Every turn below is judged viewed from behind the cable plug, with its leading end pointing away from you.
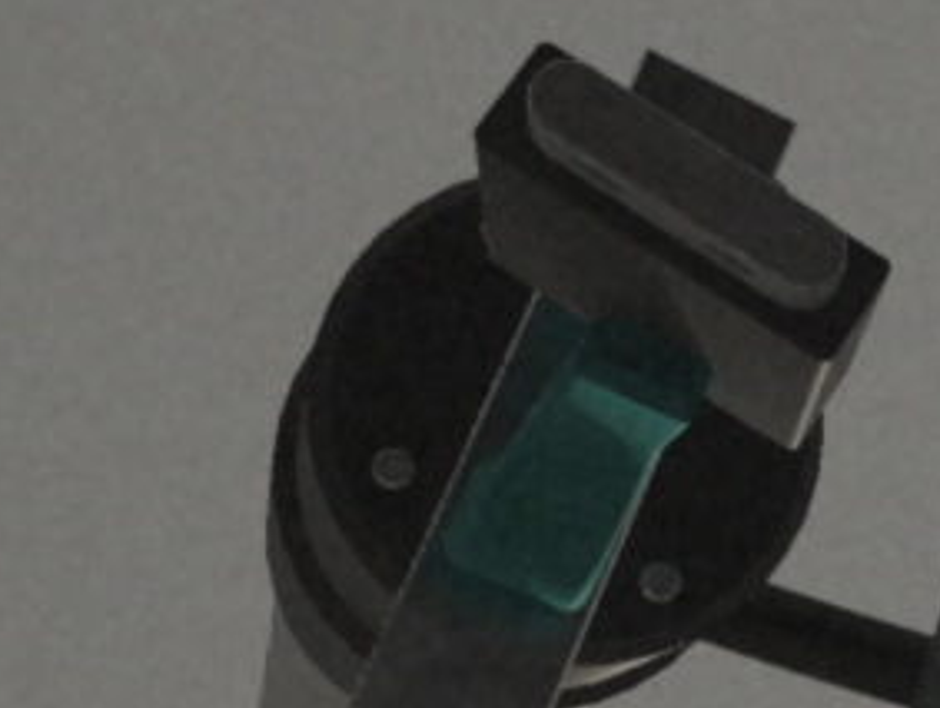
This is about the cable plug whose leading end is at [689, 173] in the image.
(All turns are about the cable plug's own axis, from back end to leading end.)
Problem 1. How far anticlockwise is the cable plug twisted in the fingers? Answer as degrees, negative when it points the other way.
+11
